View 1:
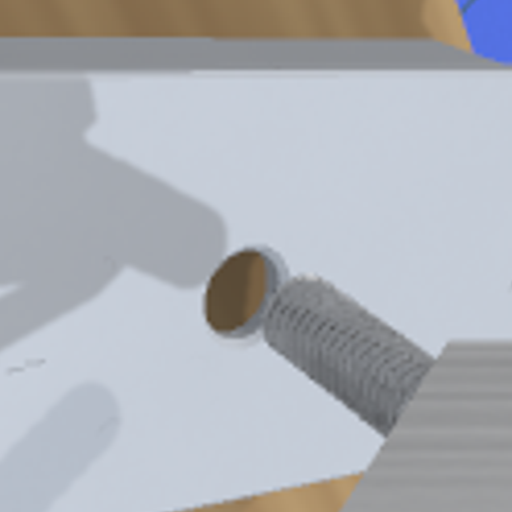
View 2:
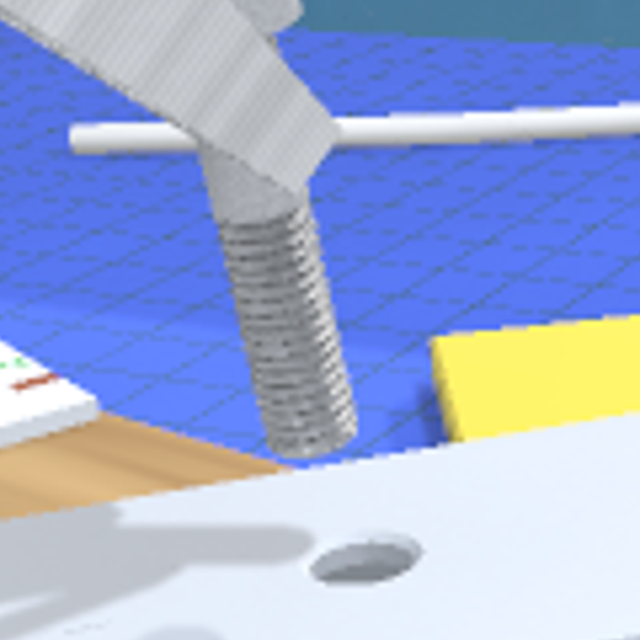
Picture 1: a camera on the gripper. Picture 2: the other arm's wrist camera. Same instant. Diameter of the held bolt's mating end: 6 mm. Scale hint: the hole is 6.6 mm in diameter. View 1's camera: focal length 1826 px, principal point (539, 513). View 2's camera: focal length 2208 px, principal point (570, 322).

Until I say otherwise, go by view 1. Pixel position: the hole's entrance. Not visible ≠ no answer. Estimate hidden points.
(247, 297)
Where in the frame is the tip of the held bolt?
(297, 313)
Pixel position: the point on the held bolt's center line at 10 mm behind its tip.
(380, 375)
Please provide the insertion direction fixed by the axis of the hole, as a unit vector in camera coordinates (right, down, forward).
[-0.71, -0.38, 0.60]
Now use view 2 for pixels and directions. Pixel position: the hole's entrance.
(361, 557)
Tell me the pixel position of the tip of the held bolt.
(313, 437)
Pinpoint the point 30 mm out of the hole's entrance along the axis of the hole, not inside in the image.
(315, 95)
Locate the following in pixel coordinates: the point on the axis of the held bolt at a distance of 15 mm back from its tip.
(264, 218)
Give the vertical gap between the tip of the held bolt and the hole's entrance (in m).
0.0079 m
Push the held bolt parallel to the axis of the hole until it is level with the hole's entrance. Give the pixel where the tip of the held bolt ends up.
(325, 552)
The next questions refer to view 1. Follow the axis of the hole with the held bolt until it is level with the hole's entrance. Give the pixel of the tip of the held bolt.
(226, 277)
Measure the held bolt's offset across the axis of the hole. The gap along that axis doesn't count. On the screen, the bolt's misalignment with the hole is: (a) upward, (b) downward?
(a) upward
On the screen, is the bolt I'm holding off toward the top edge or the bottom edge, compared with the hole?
top
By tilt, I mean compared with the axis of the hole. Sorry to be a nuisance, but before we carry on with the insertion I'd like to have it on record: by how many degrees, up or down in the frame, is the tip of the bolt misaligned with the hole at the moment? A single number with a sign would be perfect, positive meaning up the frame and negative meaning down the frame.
+7°
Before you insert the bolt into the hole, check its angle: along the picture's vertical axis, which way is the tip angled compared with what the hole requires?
Up
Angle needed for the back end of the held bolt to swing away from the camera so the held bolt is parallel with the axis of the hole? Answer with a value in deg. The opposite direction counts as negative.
4
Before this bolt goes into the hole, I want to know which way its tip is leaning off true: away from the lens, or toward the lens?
Away from the lens
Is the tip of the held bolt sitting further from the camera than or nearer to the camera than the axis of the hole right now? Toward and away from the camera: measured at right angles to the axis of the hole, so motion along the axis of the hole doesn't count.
nearer
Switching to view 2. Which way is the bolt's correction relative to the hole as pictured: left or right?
Right
